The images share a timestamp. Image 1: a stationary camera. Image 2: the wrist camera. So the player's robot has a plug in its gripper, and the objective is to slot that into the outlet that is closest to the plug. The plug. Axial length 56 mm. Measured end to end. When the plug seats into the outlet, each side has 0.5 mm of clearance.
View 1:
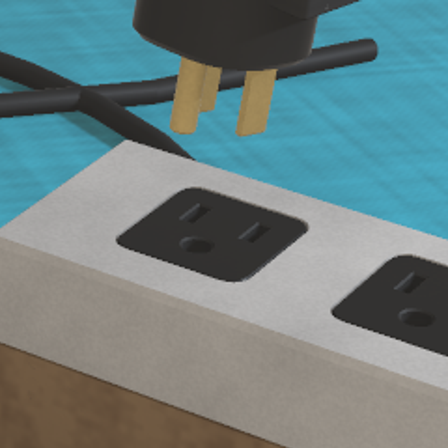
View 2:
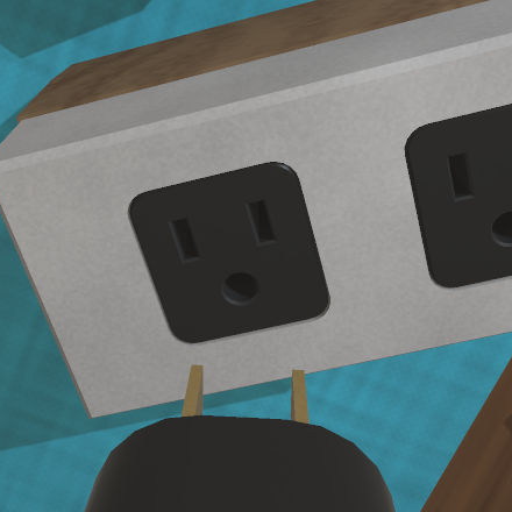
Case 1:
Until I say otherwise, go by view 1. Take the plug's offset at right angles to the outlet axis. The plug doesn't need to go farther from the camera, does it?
Yes, it does.

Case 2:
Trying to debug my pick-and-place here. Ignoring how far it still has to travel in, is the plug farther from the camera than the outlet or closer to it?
Closer

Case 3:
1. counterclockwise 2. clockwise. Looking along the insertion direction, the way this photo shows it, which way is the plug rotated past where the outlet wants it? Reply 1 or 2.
2

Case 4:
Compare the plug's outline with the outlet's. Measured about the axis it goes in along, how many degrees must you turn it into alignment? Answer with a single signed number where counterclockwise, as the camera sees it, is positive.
+16 degrees

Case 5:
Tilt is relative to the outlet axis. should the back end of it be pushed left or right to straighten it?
left

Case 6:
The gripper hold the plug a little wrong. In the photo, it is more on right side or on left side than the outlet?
Left side

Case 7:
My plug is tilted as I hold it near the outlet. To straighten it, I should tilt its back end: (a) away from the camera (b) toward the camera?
b
